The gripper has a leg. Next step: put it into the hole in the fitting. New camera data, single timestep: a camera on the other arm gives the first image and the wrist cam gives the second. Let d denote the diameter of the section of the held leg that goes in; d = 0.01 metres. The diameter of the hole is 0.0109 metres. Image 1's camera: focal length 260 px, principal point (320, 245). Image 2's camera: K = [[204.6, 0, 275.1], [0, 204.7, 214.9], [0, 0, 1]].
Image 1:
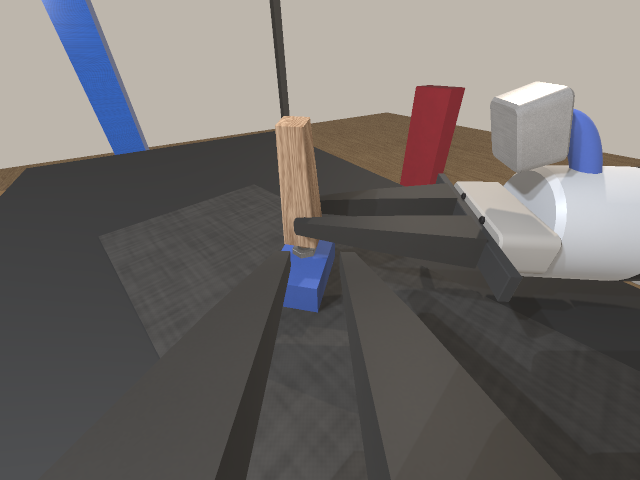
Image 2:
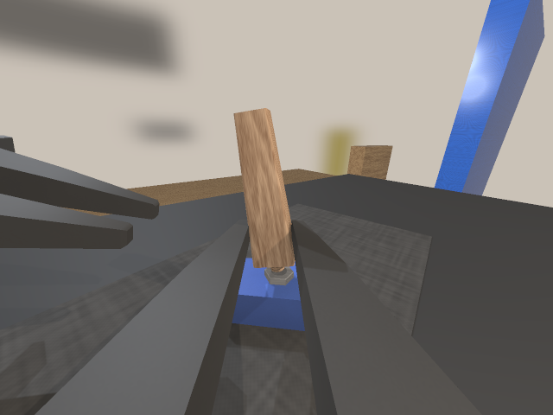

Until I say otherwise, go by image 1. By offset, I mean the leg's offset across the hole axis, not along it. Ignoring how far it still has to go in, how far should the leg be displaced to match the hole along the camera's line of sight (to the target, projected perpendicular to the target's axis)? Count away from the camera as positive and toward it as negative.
+1.2 mm
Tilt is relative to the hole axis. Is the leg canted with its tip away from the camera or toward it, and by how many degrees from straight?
Tip away from the camera, 8°
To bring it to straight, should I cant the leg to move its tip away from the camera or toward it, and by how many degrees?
Tip toward the camera, 8°
